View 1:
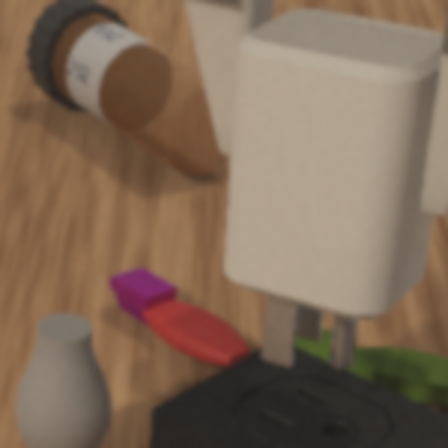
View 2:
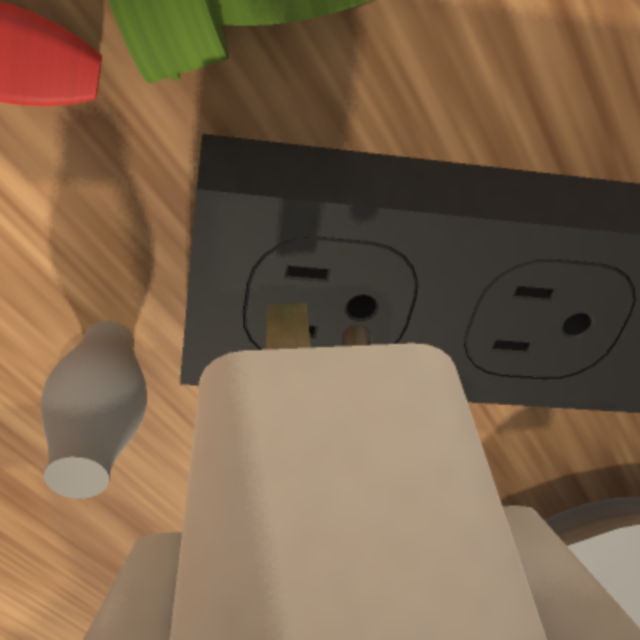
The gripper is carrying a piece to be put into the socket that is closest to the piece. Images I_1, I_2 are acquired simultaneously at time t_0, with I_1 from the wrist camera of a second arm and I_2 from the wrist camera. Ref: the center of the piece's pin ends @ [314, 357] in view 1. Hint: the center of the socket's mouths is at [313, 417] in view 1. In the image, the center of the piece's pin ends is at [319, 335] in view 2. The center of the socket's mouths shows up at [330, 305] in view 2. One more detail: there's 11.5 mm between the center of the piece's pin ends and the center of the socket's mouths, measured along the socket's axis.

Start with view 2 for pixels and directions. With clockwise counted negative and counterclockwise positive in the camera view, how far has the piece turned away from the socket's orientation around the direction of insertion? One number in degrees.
+10°
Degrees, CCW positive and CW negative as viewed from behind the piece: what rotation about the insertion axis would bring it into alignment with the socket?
-10°
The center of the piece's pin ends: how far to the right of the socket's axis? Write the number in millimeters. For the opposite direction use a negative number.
-2.6
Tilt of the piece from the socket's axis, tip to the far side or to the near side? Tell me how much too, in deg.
far side, 1 deg
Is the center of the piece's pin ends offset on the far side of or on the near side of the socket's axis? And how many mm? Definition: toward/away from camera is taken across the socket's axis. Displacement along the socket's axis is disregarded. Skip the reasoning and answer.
near side, 3.3 mm
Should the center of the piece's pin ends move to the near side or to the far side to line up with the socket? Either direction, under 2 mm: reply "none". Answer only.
far side
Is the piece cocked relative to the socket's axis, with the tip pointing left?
no
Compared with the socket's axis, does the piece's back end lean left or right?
left
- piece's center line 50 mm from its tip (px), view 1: [342, 104]
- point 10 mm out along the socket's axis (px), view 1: [320, 374]
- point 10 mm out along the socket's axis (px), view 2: [336, 342]
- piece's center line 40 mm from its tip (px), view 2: [342, 564]
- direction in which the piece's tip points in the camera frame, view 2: [-0.03, -0.55, 0.84]
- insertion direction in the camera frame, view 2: [-0.07, -0.55, 0.83]
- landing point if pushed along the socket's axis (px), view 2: [313, 293]
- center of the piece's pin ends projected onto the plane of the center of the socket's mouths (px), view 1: [307, 406]
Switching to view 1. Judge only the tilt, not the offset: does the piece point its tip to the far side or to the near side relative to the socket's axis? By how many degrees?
near side, 1 deg
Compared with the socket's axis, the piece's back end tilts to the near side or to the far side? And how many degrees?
far side, 1 deg
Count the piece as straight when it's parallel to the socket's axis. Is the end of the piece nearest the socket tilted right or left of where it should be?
right
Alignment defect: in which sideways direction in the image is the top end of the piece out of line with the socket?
Left
